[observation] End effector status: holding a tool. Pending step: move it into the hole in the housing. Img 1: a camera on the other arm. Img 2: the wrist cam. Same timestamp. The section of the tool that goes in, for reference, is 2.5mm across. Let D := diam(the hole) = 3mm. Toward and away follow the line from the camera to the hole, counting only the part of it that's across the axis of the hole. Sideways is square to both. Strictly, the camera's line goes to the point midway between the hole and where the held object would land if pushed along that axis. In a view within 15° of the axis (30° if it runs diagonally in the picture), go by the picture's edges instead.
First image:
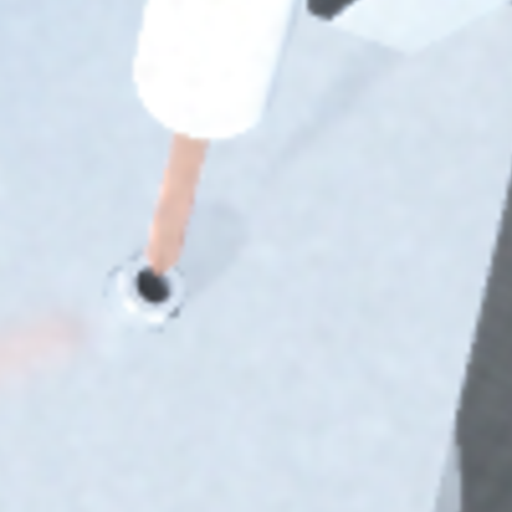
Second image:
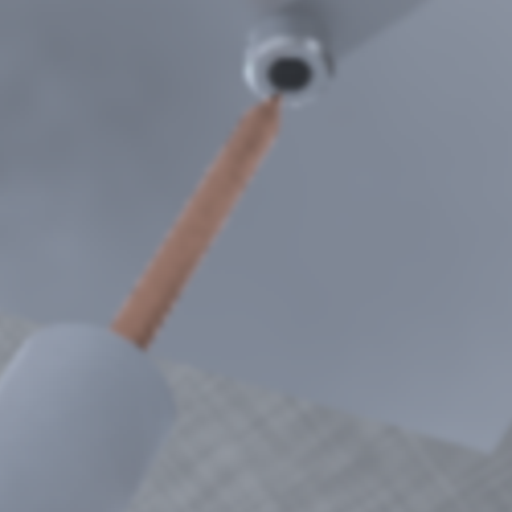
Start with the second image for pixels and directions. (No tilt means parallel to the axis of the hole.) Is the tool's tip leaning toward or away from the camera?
It's leaning away from the camera.
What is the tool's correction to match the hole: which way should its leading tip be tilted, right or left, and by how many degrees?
Left, 18 degrees
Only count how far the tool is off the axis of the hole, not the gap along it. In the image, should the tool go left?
No
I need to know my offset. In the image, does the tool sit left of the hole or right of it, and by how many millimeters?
Left of it, 0.6 mm
